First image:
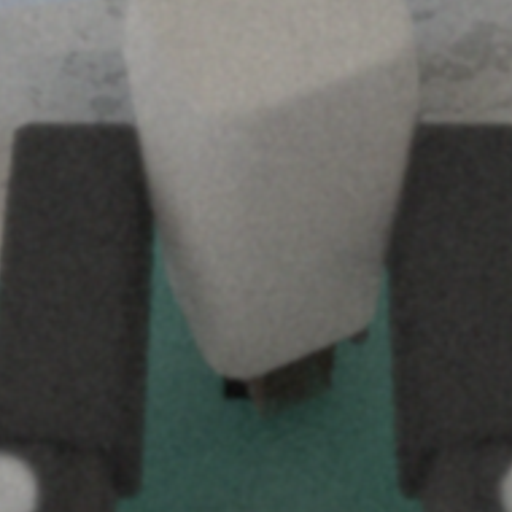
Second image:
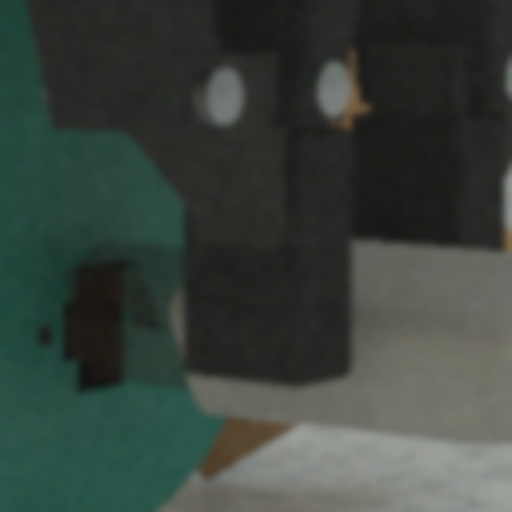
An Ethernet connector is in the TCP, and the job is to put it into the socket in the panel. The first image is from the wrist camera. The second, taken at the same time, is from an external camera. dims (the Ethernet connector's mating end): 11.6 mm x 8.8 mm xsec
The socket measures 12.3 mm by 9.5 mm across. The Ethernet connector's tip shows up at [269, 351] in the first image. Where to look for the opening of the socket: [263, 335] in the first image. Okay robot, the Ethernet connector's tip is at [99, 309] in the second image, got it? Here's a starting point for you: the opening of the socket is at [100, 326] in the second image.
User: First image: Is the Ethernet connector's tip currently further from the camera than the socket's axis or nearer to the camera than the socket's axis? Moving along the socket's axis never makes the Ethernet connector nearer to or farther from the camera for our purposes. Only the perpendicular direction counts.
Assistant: Nearer
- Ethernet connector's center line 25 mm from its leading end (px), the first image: [269, 226]
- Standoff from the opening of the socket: 0.3 mm
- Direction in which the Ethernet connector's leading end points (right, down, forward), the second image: [-0.80, -0.04, 0.60]
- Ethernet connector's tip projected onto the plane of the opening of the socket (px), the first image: [269, 352]
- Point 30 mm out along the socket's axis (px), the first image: [249, 173]
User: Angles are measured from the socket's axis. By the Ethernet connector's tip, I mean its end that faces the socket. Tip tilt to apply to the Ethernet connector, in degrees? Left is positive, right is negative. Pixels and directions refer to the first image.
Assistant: -1.6°
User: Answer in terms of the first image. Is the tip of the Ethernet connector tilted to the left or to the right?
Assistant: The tip is tilted to the left.
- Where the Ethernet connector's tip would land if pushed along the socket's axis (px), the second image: [96, 309]
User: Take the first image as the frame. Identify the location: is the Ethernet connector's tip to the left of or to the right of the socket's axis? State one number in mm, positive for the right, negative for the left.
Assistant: 0.5
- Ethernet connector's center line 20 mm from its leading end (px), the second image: [266, 326]
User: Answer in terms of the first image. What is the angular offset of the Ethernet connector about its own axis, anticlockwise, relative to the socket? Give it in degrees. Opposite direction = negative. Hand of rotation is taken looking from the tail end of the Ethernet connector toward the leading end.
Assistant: 24.7
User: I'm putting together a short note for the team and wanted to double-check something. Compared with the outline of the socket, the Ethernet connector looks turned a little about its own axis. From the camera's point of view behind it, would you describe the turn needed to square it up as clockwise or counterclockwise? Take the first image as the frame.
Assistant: Clockwise
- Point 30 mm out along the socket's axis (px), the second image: [361, 352]
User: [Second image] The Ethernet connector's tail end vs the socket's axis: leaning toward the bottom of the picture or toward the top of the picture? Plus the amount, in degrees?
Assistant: 0.3 deg down
